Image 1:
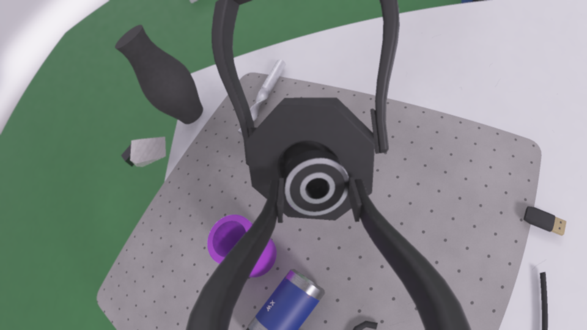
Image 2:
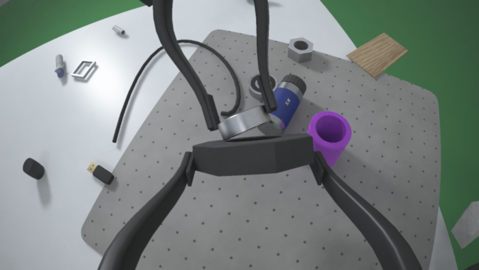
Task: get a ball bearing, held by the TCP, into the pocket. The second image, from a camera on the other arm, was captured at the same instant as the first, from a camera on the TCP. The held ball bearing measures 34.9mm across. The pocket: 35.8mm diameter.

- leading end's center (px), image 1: (314, 178)
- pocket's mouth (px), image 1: (309, 170)
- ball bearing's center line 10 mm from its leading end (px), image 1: (317, 187)
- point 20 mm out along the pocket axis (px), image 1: (302, 188)
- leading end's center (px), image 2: (247, 130)
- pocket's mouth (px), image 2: (253, 138)
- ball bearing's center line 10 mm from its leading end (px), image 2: (241, 116)
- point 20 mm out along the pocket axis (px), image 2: (250, 108)
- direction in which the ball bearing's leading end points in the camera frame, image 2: [0.40, 0.92, -0.02]
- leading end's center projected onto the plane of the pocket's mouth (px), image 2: (248, 139)
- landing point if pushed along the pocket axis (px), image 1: (315, 173)
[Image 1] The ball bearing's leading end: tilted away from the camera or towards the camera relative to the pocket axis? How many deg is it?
away, 6 degrees
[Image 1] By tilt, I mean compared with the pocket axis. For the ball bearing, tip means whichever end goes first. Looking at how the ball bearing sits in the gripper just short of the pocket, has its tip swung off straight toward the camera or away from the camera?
Its tip has swung 6° away from the camera.
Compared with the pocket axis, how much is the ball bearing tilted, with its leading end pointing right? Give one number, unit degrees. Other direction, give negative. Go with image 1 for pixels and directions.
-17
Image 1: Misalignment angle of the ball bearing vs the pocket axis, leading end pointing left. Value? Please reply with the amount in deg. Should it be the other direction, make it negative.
+17
